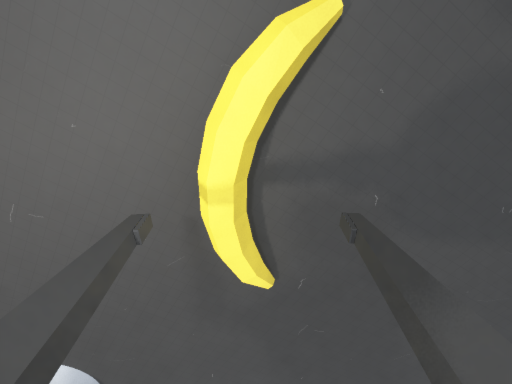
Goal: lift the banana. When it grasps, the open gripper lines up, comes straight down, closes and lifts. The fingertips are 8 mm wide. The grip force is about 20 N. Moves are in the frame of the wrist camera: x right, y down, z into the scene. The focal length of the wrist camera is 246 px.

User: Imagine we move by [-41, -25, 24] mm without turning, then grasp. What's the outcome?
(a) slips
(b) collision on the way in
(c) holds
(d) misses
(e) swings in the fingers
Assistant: c

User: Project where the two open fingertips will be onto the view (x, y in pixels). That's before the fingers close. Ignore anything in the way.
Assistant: [99, 171] and [256, 171]

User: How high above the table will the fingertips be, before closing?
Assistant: 9 mm

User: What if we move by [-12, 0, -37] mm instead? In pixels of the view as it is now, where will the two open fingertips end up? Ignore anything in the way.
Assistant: [69, 232] and [343, 230]

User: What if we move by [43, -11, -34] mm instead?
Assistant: [235, 198] and [496, 196]
